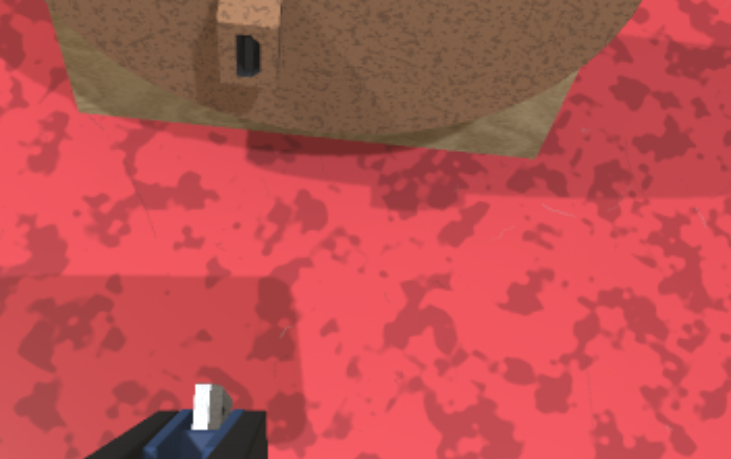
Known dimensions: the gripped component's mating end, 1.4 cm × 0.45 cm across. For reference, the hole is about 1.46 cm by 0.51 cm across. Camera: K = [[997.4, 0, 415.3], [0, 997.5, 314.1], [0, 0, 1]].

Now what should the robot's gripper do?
Tilt the gripped component's rear end 2 deg left and 4 deg to the near side, pivoting on its tip. Roll it 8 deg clockwise, as seen from its rear end. Move the gripped component 0.8 mm left and 0.6 mm to the near side. Then slide it straight in.
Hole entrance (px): (248, 56)
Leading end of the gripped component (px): (215, 392)
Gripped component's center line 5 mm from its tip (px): (214, 418)
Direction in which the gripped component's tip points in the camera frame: [0.00, -0.95, 0.31]
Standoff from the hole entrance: 74.3 mm
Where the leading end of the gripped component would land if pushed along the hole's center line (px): (251, 59)
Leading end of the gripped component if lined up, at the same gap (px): (211, 390)
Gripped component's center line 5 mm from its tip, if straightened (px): (212, 418)
